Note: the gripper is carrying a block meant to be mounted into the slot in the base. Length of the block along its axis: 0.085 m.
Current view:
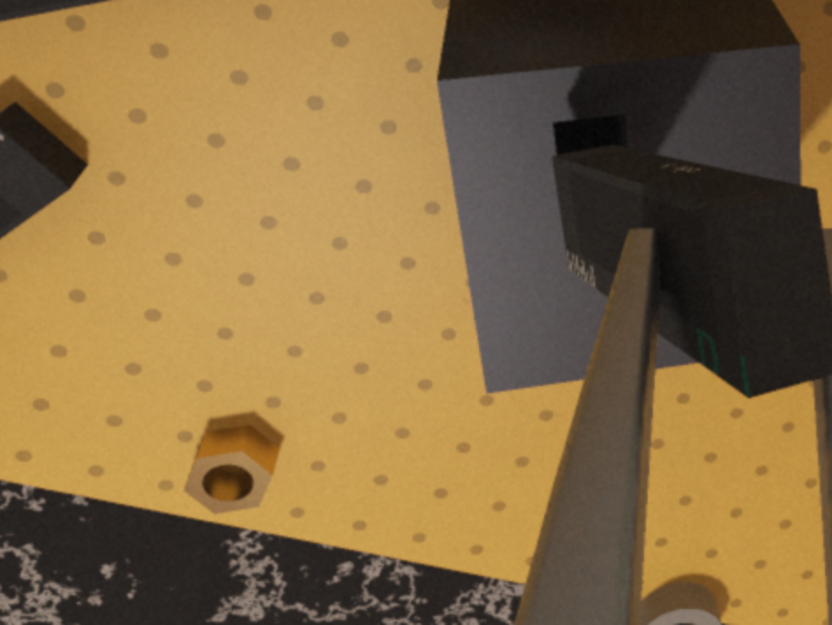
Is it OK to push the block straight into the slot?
No. Swing the block's back end 13 deg to the left and 22 deg further from the camera, pivoting on its leading end. Move the block 1.5 mm to the right. Then guide it straight in.
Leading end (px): (590, 206)
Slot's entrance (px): (594, 171)
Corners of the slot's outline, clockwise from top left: (552, 122), (624, 114), (633, 217), (564, 226)
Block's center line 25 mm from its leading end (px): (629, 223)
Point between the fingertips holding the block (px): (733, 250)
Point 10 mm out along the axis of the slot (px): (597, 197)
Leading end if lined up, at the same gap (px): (598, 204)
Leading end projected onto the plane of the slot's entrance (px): (586, 173)
